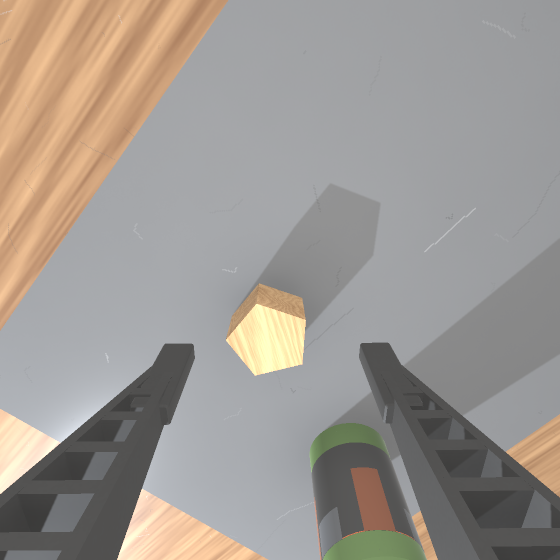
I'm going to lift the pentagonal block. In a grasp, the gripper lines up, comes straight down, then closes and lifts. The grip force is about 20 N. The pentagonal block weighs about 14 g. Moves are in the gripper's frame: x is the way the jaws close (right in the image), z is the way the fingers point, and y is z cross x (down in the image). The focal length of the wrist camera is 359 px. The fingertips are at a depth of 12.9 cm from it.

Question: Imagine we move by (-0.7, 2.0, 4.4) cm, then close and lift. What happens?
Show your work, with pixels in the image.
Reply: Open fingertips: (203, 338) and (323, 337)
Their height above the table: 1.5 cm
Way in: clear.
The fingers overlap it by 1.0 cm from their tips.
Width at the pads: 3.4 cm
Once gripped, the pads press on it about 20° from head-on.
Weight: about 14 g
Center of mass: (269, 328), 0.4 cm horizontally from the middle of where it's gripped
The pads can hold that.
Answer: It's held firmly, and lifts cleanly.
